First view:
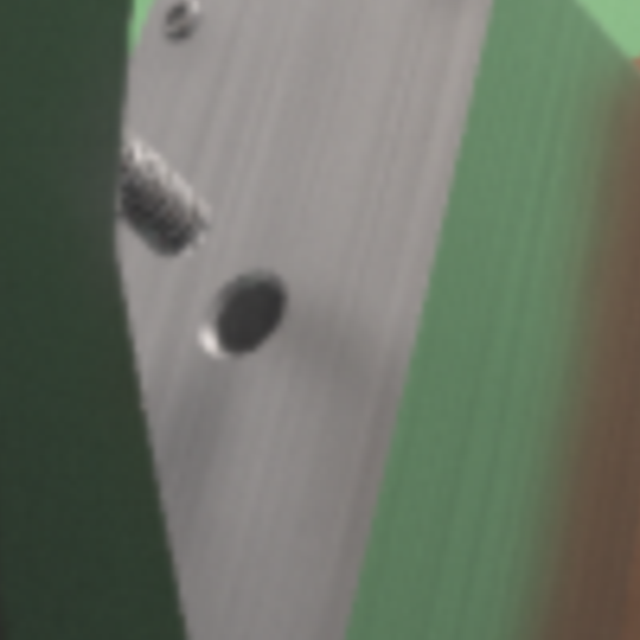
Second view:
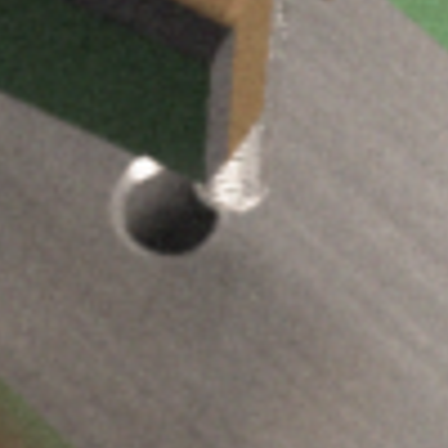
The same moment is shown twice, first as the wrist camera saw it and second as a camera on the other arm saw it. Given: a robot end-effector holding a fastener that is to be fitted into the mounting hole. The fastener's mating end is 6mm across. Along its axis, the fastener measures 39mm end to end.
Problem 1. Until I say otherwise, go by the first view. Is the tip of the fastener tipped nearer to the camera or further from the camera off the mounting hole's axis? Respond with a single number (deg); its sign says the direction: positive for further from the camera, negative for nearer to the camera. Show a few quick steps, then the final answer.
If it were straight, the fastener would be seen about 52° from end-on
It's seen about 54° from end-on
Its tail end leans 54 - 52 = 2° further from the camera, so its tip points nearer to the camera
Answer: -2
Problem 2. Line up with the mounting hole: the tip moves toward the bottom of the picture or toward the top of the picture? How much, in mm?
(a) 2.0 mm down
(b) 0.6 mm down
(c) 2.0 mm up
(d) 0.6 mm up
a
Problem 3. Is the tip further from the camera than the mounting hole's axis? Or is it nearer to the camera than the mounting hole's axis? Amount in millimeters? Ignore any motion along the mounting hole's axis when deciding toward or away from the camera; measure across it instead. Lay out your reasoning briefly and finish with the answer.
The first view: tip at (182, 230), mounting hole at (243, 314)
The second view: tip at (229, 174), mounting hole at (170, 207)
Let g be the gap along the axis, d the offset away from the first view's camera, and s the offset downward in the first view
s ≈ -2.0 mm
In the first view it looks 8.1 mm out along the axis: 0.76 g + 0.65 d = 8.1
In the second view it looks 4.2 mm across the axis (right is positive): 0.99 d - 0.12 s = 4.2
Solving: g = 7.2 mm, d = 4.0 mm
Answer: 4.0 mm further
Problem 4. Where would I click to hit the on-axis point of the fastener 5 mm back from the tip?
(145, 194)
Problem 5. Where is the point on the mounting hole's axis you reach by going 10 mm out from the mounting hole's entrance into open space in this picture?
(169, 251)
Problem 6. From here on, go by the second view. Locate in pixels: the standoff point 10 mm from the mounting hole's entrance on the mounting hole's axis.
(167, 138)
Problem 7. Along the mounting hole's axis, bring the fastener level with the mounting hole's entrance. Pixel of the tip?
(229, 224)
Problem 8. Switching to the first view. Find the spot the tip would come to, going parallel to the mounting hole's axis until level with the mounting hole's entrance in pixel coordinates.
(235, 275)
